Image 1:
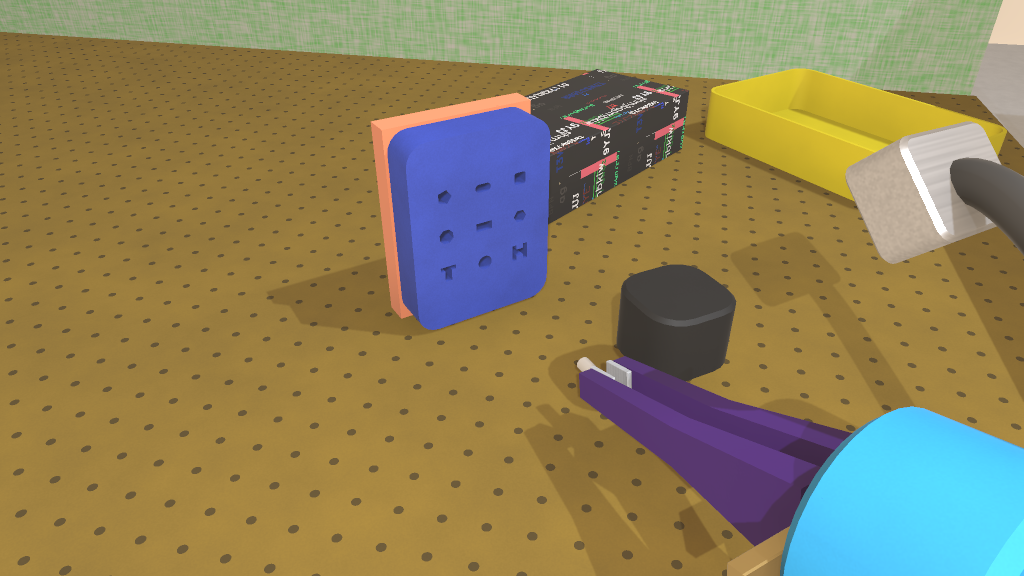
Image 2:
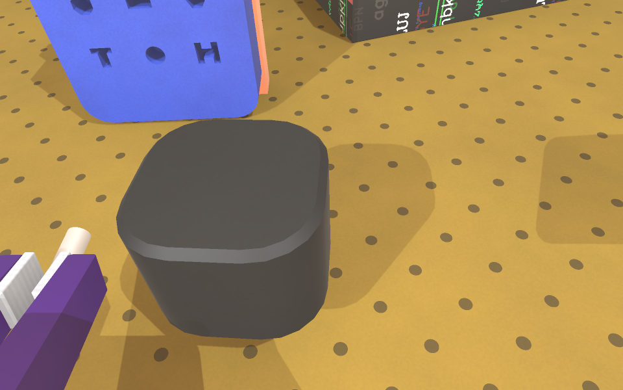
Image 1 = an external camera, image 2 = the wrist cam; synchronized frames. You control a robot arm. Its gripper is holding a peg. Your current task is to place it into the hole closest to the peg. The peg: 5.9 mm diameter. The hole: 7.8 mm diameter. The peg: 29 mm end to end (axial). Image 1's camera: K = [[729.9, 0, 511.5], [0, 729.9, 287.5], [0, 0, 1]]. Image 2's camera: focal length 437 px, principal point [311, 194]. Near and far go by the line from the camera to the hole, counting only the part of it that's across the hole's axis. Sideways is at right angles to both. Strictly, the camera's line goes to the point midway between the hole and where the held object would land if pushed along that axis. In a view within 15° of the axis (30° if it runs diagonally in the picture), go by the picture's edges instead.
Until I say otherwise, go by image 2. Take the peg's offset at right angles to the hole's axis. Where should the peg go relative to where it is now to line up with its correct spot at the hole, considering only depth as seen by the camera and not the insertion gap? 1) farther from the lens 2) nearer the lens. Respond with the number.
2

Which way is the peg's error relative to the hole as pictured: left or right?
Right

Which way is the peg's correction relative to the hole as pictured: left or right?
Left

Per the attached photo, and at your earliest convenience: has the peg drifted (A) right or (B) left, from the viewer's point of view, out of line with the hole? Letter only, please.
A
